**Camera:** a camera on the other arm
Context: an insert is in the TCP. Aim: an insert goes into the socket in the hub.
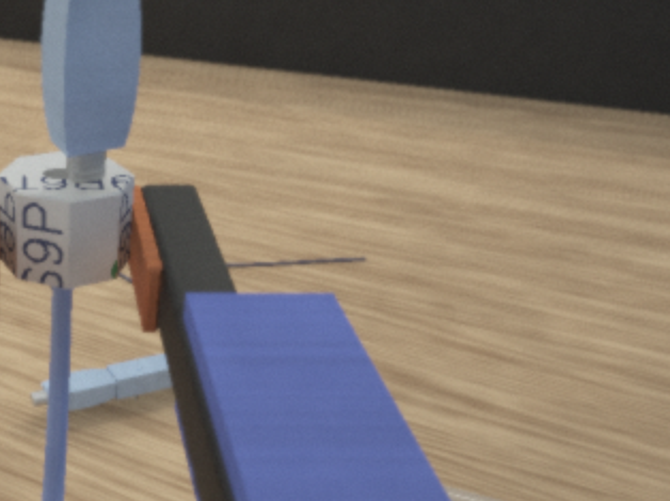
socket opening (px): (64, 173)
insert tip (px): (85, 176)
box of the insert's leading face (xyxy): [66, 169, 105, 183]
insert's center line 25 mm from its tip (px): (90, 38)

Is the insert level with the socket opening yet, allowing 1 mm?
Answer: yes
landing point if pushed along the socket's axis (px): (85, 179)

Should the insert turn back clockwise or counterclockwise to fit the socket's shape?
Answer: clockwise

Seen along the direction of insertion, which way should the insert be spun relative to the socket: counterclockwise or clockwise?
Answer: It should be spun clockwise.

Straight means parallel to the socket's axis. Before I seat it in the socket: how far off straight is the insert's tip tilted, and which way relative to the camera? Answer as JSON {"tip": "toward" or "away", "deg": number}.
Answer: {"tip": "away", "deg": 7.0}

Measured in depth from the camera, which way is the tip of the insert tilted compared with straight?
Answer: Away from the camera

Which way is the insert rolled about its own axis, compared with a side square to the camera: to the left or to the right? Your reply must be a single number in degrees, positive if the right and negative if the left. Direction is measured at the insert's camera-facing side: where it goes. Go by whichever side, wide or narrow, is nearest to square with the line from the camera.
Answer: 26.3

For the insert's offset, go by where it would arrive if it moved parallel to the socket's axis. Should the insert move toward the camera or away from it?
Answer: away

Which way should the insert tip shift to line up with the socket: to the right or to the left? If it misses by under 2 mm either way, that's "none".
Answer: left

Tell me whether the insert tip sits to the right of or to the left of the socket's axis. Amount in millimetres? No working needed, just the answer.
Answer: right, 4 mm
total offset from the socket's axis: 4 mm
